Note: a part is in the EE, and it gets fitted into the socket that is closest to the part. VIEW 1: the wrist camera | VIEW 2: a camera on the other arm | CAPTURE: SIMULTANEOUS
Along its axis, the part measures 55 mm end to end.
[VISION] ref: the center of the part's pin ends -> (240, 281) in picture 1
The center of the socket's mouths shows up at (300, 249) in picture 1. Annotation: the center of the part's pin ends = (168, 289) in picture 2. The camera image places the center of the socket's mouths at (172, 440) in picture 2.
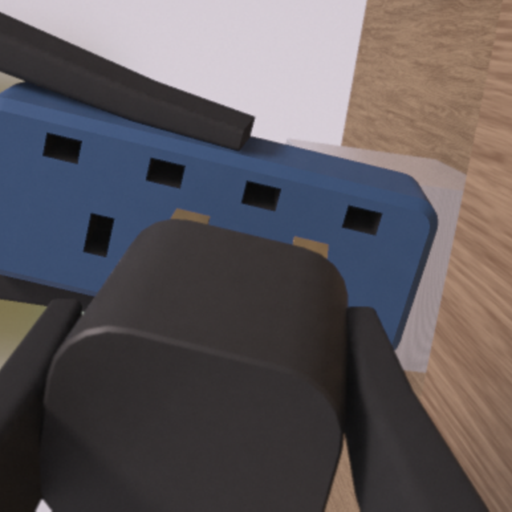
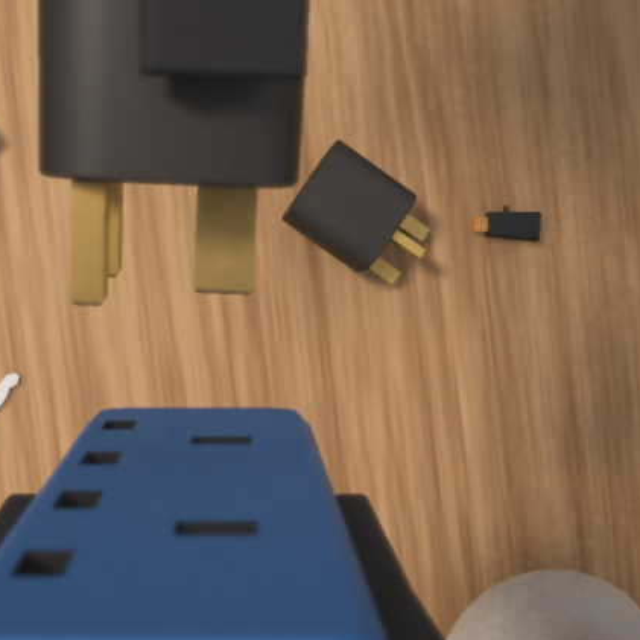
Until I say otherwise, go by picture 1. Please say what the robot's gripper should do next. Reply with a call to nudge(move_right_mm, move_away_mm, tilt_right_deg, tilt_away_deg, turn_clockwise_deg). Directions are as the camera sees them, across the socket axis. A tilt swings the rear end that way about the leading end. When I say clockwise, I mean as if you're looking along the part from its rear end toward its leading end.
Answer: nudge(12.1, 3.0, 6, -1, 2)

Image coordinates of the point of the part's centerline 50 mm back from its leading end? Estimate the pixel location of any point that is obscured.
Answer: (190, 436)

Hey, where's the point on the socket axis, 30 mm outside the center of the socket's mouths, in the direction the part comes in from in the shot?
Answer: (307, 308)

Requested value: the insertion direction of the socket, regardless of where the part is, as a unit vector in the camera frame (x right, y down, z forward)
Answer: [0.03, -0.29, 0.96]

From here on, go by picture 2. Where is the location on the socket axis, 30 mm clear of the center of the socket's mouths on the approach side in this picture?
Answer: (170, 243)

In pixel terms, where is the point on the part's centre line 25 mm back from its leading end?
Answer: (173, 100)

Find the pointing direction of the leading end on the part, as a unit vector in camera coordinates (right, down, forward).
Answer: [-0.05, 0.97, 0.25]

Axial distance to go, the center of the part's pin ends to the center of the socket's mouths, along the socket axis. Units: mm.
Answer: 24 mm

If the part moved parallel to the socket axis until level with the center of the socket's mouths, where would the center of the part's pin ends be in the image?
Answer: (169, 460)

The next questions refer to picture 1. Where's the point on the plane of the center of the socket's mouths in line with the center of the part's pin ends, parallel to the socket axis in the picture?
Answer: (242, 237)

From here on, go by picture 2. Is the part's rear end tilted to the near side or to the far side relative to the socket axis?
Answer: near side

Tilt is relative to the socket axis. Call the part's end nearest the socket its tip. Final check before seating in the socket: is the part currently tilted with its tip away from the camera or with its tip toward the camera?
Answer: It is tilted with its tip 6° away from the camera.

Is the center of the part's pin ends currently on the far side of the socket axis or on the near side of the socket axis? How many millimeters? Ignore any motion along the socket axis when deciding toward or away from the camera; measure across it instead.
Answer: near side, 13 mm

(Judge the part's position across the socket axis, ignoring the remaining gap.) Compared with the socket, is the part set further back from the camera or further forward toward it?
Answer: Further forward
